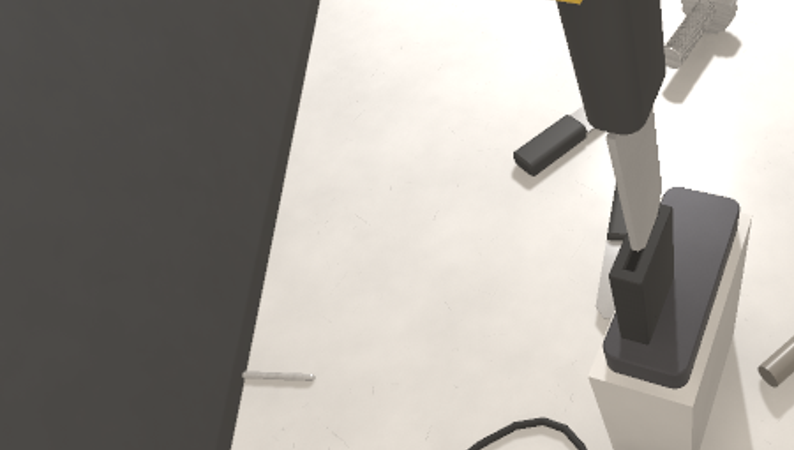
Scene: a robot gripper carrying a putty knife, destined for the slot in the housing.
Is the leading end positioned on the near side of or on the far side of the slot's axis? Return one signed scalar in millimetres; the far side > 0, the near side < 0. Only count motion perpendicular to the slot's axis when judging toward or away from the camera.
-1.0
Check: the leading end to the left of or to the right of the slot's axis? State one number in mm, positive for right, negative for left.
2.9
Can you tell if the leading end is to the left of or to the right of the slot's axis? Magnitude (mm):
right, 2.9 mm
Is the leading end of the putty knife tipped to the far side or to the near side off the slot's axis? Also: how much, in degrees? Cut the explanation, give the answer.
far side, 6 degrees
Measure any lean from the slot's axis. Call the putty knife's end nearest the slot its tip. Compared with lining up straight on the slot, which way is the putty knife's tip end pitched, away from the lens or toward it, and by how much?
Away from the lens, 6°
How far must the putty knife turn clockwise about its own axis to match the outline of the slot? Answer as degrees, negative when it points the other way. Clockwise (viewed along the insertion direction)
-1
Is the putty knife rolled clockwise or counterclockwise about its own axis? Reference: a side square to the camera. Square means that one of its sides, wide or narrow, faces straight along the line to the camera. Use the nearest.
clockwise
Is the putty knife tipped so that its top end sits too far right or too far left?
left
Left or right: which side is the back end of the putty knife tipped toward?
Left
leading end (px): (649, 231)
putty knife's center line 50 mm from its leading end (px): (632, 129)
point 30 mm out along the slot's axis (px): (635, 179)
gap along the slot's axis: 5.8 mm
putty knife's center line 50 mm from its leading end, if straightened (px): (640, 113)
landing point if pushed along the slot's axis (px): (650, 241)
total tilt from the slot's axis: 6 degrees
